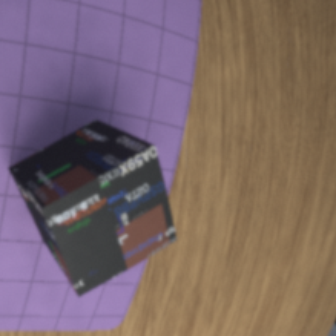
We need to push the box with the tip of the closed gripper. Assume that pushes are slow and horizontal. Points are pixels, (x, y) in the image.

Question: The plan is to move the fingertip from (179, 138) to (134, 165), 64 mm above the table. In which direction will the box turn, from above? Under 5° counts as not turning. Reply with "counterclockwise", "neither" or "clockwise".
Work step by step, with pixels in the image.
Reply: In the image, it goes mostly left.
The center of mass is at (91, 201). Projected to the push's height, it's at (113, 221).
The push's line passes above the center of mass.
Pushing left, above the center of mass, turns it counterclockwise.
Answer: counterclockwise
